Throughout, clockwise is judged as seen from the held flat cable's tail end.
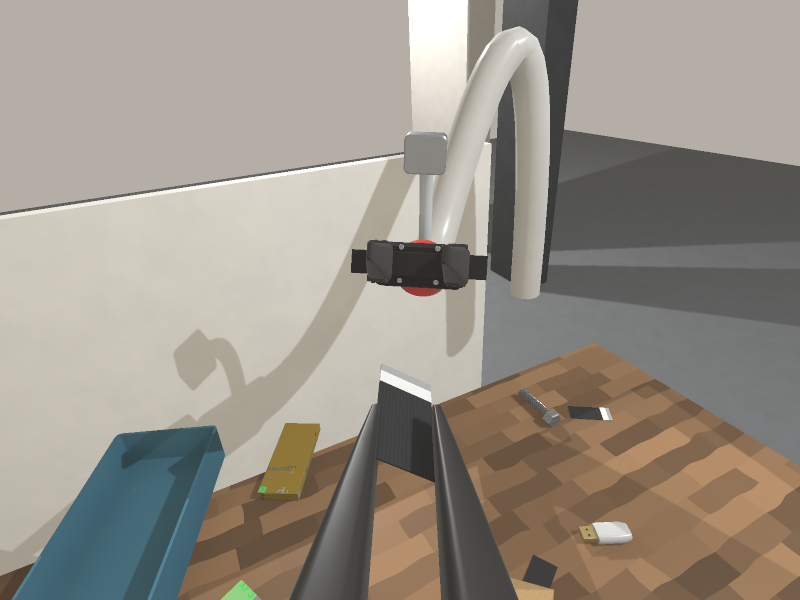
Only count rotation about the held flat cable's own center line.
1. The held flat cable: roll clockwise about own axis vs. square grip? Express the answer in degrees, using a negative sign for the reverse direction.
28
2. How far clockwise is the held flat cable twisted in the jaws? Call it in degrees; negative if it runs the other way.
28
